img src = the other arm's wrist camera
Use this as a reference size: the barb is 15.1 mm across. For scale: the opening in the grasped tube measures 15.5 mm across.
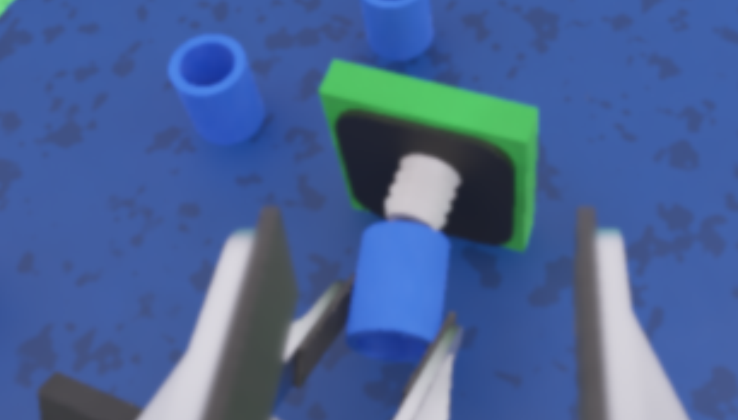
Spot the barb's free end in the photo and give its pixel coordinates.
[410, 224]
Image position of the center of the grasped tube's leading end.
[406, 240]
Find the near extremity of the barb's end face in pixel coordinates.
[414, 215]
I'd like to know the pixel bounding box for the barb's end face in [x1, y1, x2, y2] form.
[387, 212, 433, 236]
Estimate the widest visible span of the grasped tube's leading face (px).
87
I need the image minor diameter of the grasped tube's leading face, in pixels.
37
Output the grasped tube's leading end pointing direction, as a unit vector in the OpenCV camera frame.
[0.06, -0.83, 0.55]
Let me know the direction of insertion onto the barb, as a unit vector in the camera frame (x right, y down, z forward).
[0.27, -0.81, 0.53]
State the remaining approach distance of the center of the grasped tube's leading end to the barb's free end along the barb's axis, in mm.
3 mm
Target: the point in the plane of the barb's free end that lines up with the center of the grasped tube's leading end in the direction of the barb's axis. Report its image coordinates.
[410, 229]
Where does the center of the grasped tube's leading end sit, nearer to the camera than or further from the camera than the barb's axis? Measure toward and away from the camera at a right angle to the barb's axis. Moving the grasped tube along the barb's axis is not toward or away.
further
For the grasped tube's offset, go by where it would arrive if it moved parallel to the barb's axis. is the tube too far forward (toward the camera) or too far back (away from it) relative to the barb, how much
too far back, 2 mm
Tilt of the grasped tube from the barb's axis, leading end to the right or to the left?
left
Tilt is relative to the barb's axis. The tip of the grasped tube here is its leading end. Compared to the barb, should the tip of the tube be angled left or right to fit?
Right.
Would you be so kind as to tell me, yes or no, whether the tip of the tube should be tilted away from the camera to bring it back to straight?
No
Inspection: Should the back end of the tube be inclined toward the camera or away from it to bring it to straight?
The back end should be inclined 3.3° away from the camera.
